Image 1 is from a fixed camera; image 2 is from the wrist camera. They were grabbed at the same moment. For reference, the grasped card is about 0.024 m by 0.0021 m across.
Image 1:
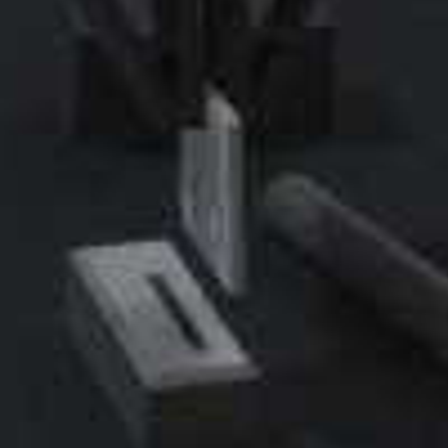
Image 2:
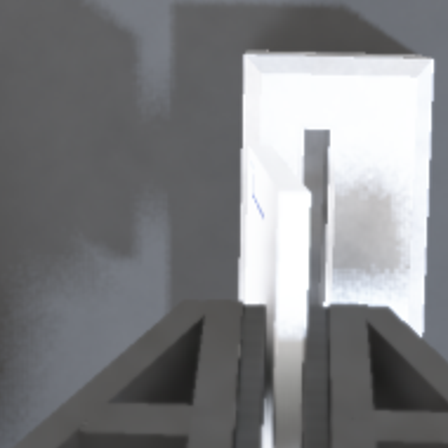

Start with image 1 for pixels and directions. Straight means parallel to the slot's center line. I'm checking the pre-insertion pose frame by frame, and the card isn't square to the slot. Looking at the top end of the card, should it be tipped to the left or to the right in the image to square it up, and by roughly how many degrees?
To the right, about 4°
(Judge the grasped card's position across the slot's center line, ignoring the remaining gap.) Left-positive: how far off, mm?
-4.9 mm
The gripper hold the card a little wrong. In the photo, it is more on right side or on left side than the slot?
Right side
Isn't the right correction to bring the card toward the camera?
Yes
